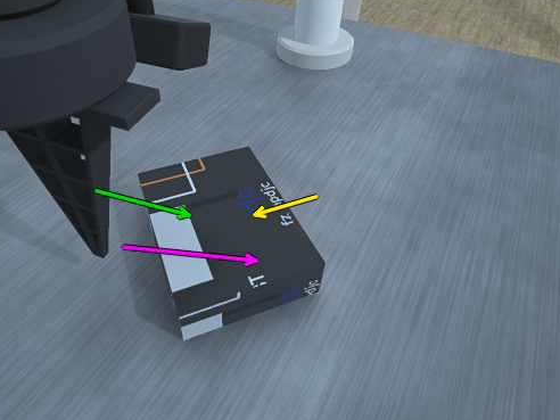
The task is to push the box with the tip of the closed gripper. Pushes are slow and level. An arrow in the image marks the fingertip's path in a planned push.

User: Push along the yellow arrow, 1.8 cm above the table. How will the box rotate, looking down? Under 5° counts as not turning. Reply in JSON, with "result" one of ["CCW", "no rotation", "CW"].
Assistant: {"result": "no rotation"}
